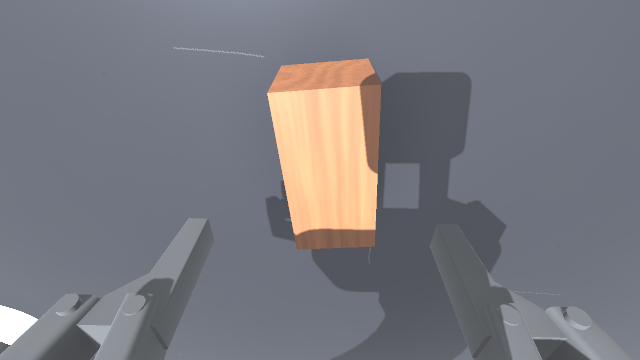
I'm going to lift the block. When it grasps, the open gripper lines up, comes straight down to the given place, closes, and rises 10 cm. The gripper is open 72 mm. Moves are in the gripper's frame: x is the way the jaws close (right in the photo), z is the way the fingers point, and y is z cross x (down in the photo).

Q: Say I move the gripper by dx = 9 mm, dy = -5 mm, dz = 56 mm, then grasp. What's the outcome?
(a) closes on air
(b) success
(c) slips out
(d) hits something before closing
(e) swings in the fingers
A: b

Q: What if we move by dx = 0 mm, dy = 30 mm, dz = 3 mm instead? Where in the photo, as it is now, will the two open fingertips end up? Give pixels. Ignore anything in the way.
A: (230, 278) and (412, 282)

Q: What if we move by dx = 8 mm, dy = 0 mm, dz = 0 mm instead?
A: (235, 231) and (456, 236)

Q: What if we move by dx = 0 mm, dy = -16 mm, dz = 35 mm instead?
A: (232, 137) and (415, 141)

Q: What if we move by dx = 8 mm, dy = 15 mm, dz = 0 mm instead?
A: (241, 260) and (445, 265)
